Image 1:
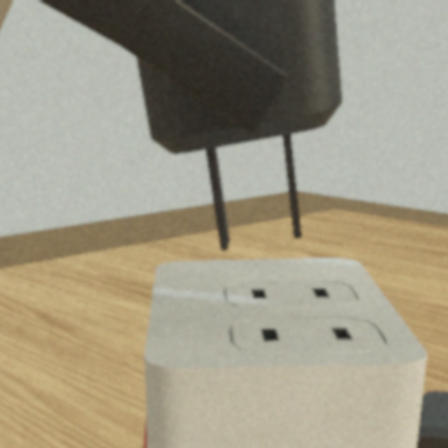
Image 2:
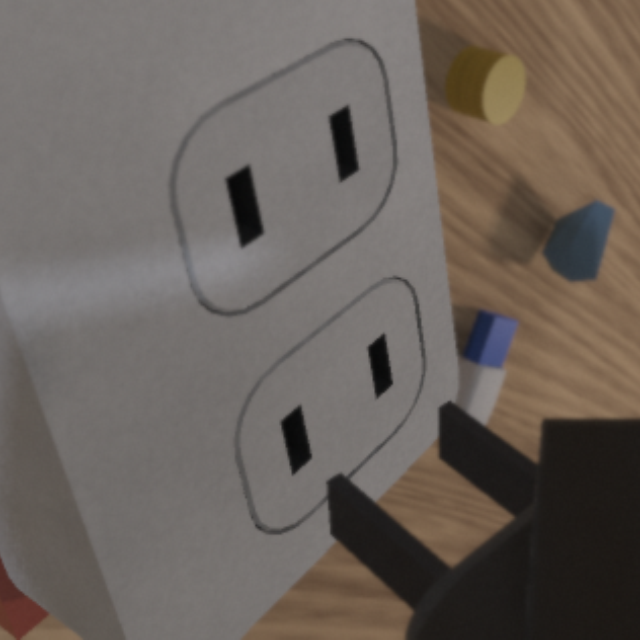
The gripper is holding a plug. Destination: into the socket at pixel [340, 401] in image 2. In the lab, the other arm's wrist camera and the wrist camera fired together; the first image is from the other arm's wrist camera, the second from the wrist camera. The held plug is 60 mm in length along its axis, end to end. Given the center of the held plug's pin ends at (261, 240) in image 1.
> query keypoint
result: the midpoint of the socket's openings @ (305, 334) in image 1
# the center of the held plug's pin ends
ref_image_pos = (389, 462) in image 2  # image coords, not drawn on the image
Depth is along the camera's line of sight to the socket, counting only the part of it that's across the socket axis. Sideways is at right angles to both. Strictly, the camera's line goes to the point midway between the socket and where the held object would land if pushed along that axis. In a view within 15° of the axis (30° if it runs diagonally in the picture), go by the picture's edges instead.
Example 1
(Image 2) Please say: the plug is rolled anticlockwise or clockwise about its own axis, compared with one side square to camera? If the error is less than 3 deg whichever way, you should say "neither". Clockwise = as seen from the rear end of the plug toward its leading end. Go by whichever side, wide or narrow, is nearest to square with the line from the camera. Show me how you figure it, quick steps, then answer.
Across its leading end, its midline runs from (325, 506) to (447, 423)
Square to the camera, that would run from (337, 529) to (439, 399)
So it's rolled about 32° clockwise
=> Clockwise
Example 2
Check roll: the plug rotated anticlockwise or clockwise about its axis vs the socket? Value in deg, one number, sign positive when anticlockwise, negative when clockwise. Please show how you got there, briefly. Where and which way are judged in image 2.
Across its leading end, its midline runs from (325, 506) to (447, 423)
Matched to the socket, that would run from (326, 510) to (447, 419)
So it's rolled about 5° clockwise
=> -5
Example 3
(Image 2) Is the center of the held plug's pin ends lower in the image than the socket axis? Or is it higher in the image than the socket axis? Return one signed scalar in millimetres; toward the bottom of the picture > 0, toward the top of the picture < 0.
+3.0
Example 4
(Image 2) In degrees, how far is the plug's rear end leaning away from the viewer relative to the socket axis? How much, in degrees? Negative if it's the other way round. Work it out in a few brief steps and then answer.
Leading end at (389, 462)
10 mm back along its center line: (463, 523)
If it were straight, that would be at (475, 508)
The difference has a component of 2.9 px toward the viewer
At about 5.25 px/mm, that's 2.9 / 5.25 = 0.6 mm
Its rear end leans asin(0.6 / 10) = 3° that way, so its leading end points away from the viewer
=> -3
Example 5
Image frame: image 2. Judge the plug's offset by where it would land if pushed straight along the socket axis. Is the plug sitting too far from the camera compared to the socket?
No
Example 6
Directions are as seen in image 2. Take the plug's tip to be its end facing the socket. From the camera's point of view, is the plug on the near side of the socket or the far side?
The near side.
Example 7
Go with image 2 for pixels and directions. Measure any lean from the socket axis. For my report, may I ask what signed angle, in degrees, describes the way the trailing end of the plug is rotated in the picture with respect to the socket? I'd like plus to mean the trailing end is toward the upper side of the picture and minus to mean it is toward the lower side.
-9°
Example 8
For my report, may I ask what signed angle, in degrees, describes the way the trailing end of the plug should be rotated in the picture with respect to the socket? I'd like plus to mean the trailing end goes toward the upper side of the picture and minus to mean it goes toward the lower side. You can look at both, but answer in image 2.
+9°
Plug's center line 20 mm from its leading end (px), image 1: (245, 119)
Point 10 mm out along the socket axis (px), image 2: (411, 437)
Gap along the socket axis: 15.0 mm
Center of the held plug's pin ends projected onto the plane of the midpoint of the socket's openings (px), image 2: (275, 402)
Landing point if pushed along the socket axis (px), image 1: (259, 324)
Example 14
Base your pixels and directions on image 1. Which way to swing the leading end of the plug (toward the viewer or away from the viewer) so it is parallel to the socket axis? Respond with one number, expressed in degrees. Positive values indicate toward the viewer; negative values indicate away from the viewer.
+3
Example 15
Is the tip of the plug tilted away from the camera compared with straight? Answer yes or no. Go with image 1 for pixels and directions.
yes
